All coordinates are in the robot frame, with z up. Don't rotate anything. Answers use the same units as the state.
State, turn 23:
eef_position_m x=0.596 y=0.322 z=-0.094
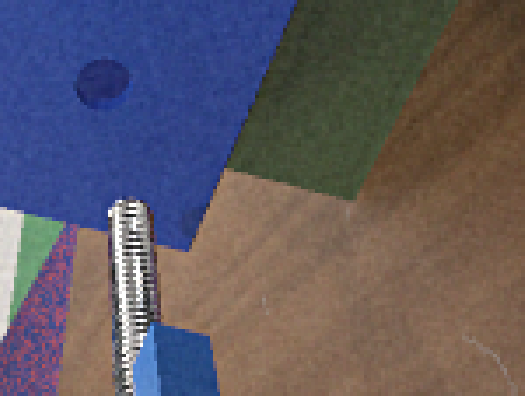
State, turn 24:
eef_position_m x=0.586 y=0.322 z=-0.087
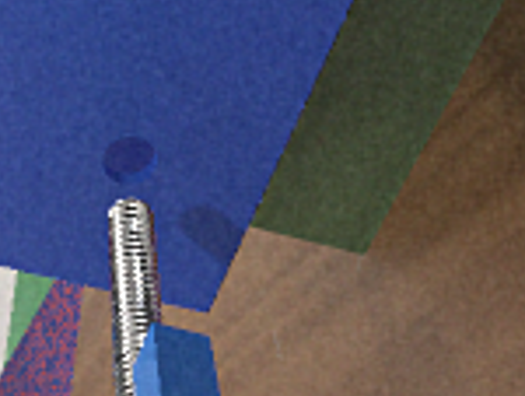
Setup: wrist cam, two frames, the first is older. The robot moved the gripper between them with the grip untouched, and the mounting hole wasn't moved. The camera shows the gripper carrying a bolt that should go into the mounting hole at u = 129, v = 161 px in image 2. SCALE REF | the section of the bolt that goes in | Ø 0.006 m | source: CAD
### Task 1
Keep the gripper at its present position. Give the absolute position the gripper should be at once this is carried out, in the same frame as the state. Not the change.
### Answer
x=0.586 y=0.322 z=-0.087

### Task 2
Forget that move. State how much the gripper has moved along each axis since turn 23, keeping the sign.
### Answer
x=-0.010 y=0.000 z=0.007
